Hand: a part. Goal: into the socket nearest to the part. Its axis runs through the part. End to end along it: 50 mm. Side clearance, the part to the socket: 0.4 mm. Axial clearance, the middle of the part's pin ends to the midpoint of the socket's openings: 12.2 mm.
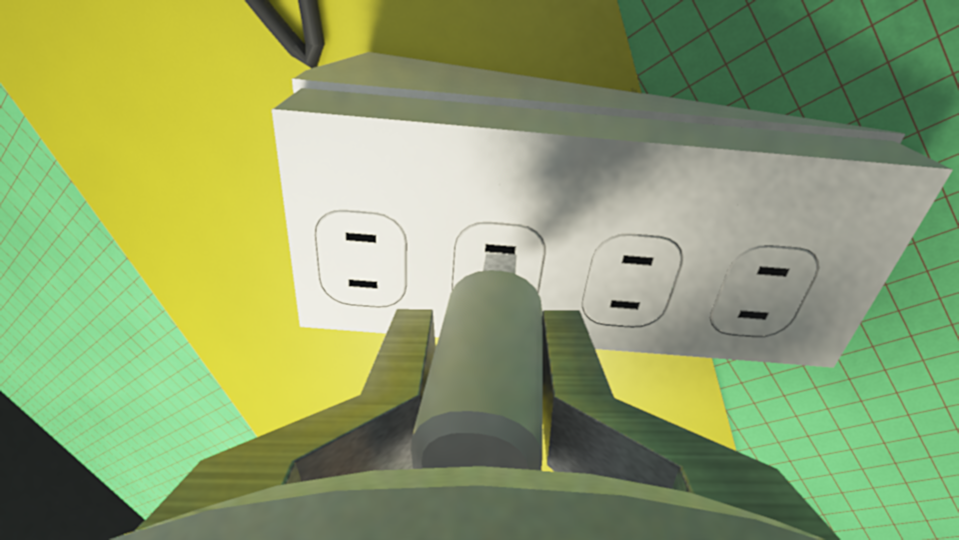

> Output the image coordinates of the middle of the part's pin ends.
(500, 282)

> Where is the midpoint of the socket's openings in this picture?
(497, 272)

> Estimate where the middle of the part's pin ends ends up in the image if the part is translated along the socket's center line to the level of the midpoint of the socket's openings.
(500, 253)

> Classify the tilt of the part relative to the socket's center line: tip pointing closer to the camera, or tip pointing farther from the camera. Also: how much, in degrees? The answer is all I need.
farther, 0.7°

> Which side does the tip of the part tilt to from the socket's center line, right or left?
right

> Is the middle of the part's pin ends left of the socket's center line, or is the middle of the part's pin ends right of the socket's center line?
right

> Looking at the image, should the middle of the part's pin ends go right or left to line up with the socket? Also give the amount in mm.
left, 0.7 mm

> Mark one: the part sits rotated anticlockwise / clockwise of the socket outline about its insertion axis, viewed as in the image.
anticlockwise

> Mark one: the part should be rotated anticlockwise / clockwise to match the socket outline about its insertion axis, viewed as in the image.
clockwise

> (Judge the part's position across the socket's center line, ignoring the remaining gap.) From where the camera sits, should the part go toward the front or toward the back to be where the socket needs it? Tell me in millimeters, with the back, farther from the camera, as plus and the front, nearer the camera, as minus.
+5.2 mm

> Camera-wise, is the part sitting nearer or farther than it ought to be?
nearer
